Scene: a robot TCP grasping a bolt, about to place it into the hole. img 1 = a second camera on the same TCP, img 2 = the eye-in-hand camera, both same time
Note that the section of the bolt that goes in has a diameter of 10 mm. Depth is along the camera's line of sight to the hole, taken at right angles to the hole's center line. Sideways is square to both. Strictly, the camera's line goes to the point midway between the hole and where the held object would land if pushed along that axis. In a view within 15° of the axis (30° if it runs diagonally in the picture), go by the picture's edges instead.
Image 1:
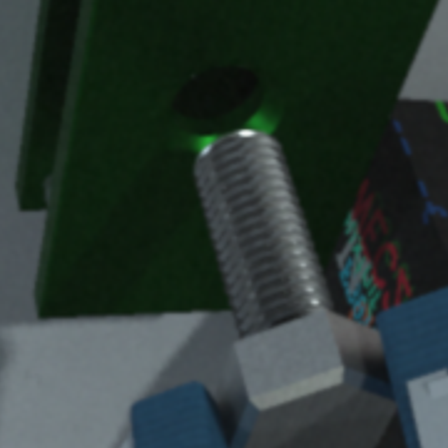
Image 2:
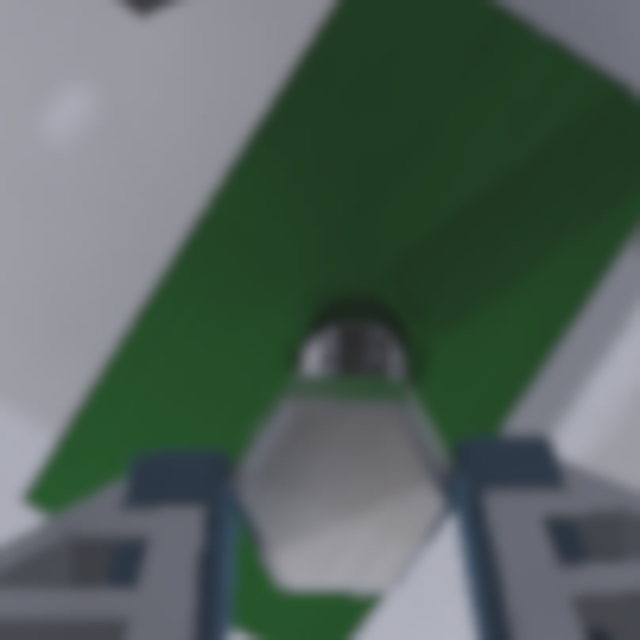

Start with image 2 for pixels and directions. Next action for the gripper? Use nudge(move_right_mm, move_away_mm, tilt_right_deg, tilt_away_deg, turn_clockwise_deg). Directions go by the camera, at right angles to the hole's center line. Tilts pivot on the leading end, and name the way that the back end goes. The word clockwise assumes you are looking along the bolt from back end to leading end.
nudge(0.1, 0.0, 0, 0, 0)

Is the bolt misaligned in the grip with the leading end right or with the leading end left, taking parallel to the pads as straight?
right
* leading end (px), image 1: [236, 160]
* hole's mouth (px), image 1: [221, 114]
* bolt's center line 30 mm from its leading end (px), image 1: [301, 374]
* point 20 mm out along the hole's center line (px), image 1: [260, 244]
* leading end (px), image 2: [354, 369]
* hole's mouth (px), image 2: [357, 349]
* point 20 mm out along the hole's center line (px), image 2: [352, 408]
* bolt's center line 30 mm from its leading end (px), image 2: [344, 472]
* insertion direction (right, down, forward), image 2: [0.02, -0.11, 0.99]
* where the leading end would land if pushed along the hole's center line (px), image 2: [356, 349]
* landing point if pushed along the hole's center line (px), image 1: [222, 113]
